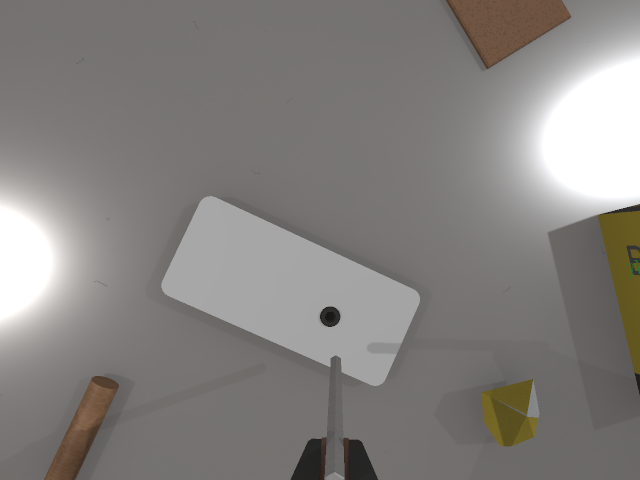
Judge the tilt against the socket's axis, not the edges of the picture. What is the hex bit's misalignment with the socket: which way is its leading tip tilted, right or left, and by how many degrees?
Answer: Right, 7 degrees
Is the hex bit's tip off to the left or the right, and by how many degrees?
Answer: The right, 7°
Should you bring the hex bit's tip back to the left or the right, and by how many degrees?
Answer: The left, 7°
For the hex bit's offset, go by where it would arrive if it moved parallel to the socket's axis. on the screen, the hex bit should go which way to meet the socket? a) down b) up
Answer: b
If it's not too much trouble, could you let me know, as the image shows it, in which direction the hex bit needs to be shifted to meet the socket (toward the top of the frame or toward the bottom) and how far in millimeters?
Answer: Toward the top of the frame, 10.5 mm
